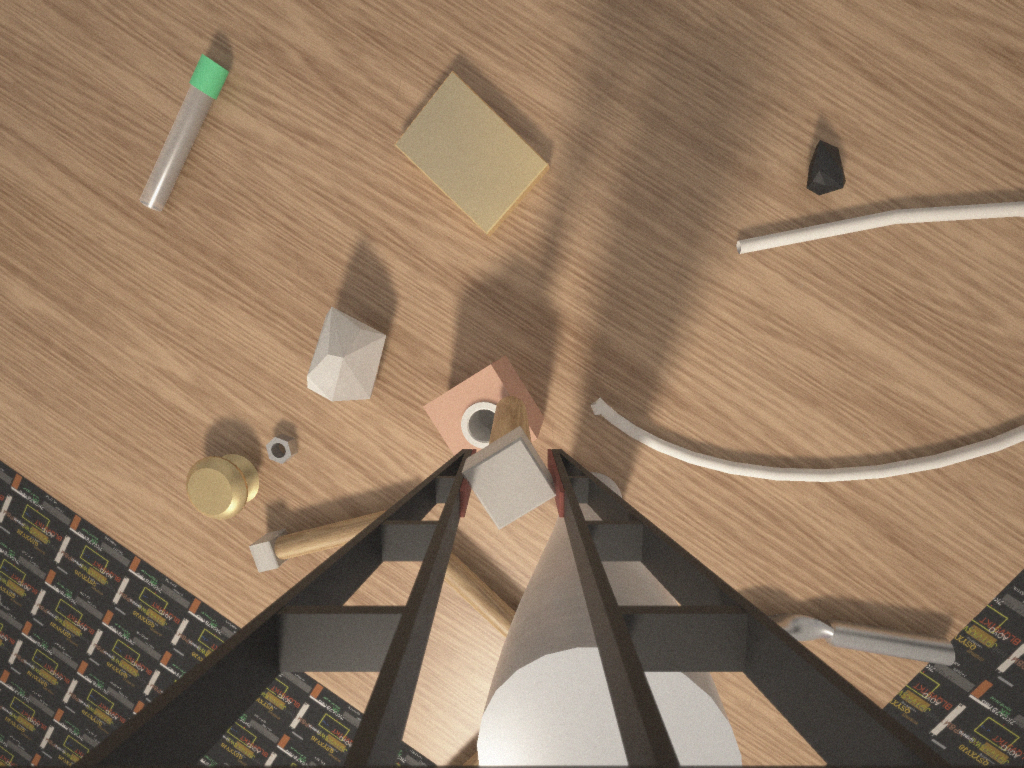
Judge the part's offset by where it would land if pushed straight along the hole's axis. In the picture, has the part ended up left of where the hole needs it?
No
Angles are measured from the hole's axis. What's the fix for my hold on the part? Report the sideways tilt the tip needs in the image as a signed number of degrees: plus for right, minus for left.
8°
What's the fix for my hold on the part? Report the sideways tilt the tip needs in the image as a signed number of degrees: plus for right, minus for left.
8°
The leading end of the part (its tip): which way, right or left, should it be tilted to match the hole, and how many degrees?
Right, 8°
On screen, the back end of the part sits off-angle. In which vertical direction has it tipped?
Up
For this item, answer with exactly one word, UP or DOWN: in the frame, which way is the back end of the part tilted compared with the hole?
UP
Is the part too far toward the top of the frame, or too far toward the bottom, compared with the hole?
Too far toward the top
